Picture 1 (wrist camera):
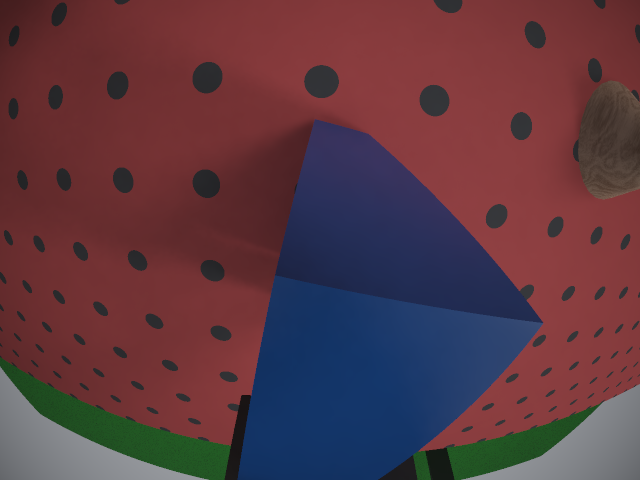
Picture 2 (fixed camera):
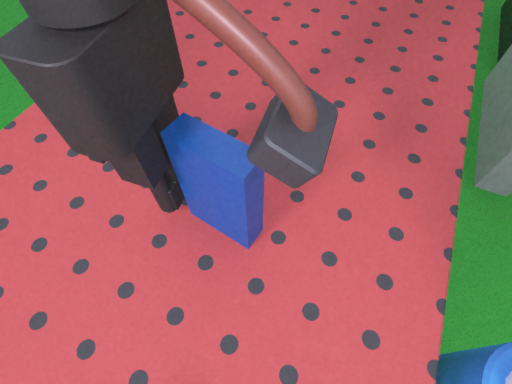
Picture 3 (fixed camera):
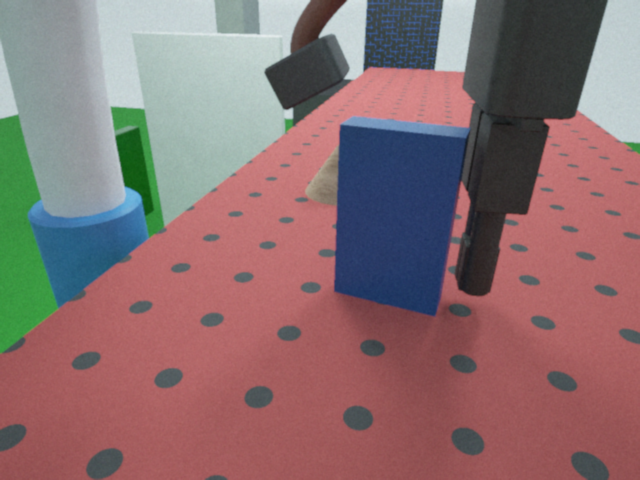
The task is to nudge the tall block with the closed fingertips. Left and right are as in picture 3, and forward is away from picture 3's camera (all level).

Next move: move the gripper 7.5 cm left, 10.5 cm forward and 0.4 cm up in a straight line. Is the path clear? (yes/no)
no
